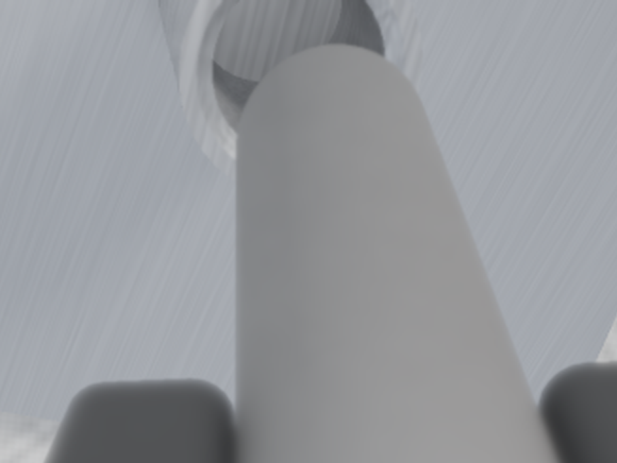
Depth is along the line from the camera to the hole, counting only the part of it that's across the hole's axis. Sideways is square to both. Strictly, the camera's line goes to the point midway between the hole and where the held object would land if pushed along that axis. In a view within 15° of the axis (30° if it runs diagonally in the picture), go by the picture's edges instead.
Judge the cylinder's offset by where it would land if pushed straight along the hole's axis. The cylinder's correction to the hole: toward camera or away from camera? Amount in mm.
Toward camera, 0.9 mm.
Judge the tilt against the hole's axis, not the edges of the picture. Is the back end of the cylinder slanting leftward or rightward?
It slants leftward.
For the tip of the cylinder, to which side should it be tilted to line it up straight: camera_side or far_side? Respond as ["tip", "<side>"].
["tip", "camera_side"]
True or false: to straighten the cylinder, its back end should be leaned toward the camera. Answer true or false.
false
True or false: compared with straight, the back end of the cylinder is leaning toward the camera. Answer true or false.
true
